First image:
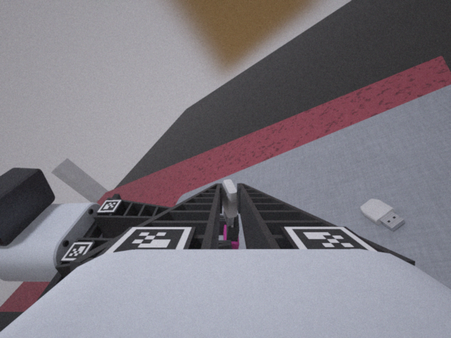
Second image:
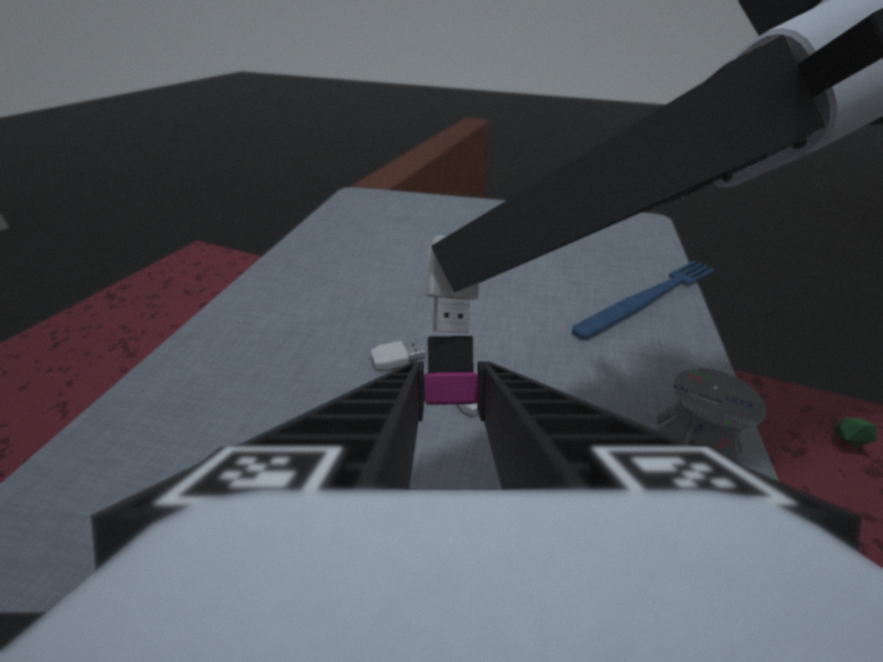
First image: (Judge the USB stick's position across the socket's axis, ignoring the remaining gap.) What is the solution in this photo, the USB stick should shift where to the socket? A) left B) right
B

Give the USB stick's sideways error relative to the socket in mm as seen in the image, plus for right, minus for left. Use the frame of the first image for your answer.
-4.2 mm

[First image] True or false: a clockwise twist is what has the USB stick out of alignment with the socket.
False

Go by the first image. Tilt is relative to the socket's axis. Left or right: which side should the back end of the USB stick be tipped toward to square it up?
Right

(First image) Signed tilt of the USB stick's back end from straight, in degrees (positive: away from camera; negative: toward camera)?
-3°

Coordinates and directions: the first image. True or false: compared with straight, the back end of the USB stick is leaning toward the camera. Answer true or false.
true

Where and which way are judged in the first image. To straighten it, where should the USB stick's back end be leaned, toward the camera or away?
It should be leaned away from the camera.

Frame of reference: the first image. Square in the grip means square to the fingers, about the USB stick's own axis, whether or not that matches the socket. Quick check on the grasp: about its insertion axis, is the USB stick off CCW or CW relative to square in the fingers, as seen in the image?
CCW

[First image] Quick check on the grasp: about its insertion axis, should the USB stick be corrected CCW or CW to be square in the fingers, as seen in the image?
CW
